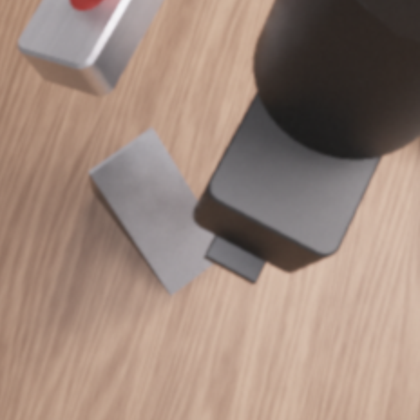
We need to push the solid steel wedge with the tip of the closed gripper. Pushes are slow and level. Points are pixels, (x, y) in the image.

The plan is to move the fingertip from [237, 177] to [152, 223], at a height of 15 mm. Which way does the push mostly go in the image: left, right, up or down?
left

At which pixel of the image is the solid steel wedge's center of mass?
[148, 200]

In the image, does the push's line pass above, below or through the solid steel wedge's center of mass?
Below it

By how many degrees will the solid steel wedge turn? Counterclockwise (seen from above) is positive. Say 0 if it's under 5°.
-34
